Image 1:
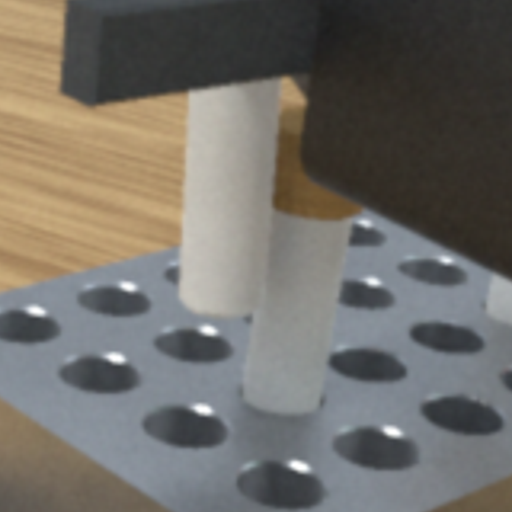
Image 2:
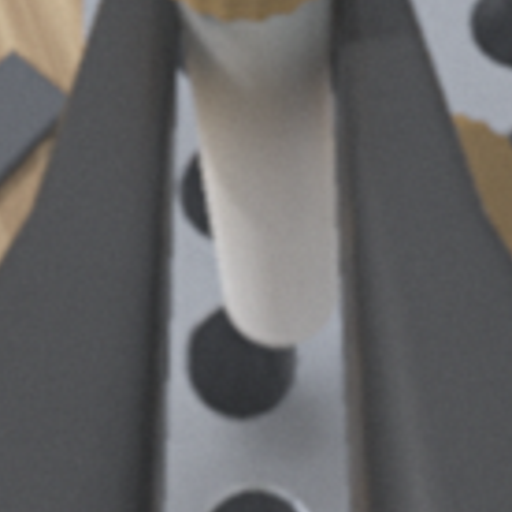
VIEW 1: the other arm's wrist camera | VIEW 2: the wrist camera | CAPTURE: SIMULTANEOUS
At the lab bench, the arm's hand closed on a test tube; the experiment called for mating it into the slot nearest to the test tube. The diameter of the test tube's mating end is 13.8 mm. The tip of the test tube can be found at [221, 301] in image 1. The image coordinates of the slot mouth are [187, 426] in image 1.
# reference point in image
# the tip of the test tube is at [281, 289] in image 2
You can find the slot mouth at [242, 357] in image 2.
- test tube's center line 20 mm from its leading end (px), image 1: [229, 182]
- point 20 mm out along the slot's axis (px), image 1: [200, 316]
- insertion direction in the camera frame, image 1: [-0.08, 0.81, 0.57]
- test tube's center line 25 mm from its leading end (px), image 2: [272, 194]
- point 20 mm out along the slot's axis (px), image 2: [242, 299]
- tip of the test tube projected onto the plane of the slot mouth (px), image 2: [278, 351]
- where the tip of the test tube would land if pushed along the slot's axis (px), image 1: [205, 418]
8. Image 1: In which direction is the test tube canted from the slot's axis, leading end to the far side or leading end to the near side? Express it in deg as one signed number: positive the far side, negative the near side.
+1
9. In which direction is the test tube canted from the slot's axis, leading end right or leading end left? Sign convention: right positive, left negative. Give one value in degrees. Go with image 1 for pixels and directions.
+4
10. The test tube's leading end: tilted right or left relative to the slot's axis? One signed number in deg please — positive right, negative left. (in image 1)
+4
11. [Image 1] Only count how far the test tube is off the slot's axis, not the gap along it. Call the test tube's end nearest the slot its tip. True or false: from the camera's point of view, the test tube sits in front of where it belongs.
False
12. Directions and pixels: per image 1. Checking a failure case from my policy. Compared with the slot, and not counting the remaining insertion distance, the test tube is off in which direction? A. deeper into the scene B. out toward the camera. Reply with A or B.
A
